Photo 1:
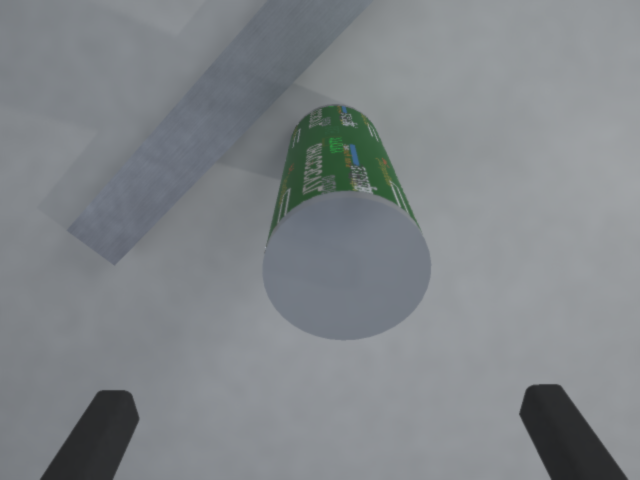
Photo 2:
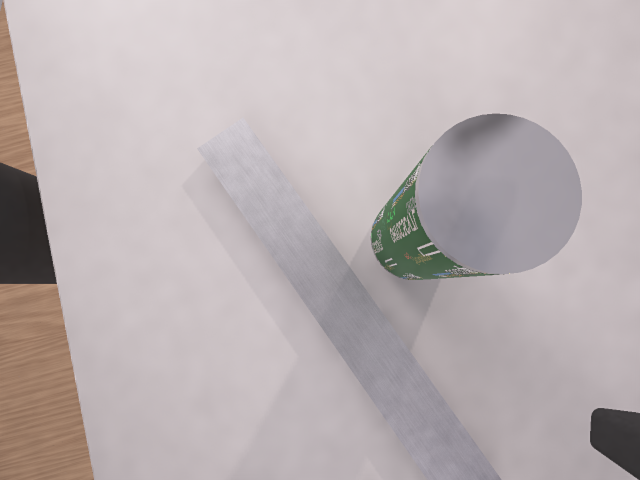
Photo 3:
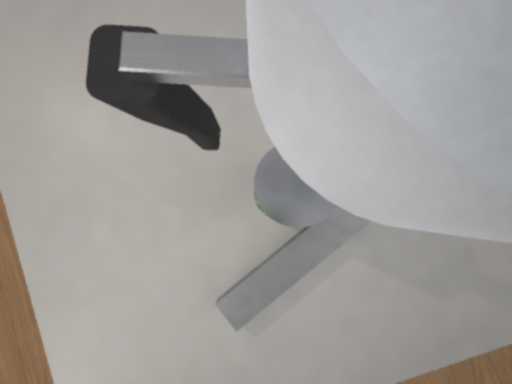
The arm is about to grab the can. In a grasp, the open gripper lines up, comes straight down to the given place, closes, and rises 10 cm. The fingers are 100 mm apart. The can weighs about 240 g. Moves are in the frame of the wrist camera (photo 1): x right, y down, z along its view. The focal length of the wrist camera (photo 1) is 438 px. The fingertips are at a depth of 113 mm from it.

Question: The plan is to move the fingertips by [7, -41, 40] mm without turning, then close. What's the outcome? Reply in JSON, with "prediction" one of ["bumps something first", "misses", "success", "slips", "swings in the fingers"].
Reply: {"prediction": "success"}

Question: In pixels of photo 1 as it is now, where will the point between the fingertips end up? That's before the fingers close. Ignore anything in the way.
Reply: [345, 243]

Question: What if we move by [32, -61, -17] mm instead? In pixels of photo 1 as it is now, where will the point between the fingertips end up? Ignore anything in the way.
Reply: [474, 157]
